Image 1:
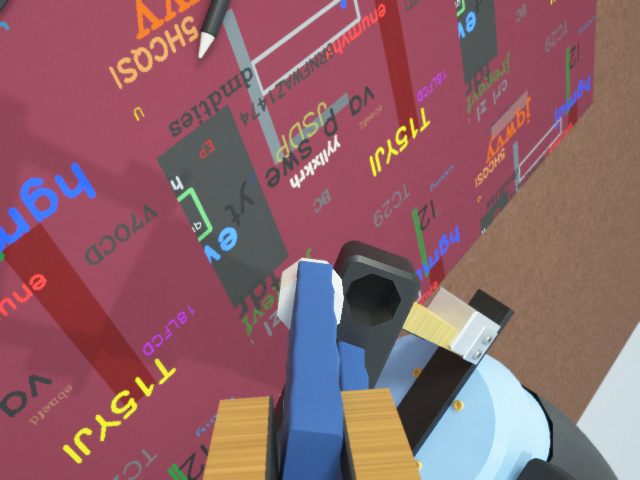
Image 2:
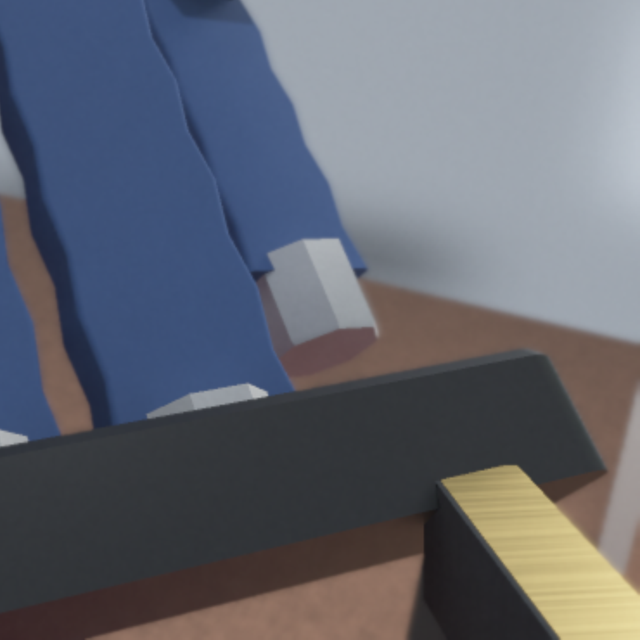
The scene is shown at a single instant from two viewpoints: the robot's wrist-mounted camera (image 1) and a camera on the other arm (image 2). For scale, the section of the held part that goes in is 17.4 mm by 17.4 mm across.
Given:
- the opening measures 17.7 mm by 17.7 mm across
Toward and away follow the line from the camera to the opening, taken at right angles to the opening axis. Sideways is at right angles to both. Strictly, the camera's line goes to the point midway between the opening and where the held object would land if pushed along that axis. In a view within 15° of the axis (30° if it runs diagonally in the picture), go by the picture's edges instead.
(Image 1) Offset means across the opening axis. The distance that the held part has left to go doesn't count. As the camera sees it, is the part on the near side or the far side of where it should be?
the near side
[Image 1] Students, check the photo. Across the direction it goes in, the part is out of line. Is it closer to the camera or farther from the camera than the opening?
Closer
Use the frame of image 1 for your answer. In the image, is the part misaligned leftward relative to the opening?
Yes
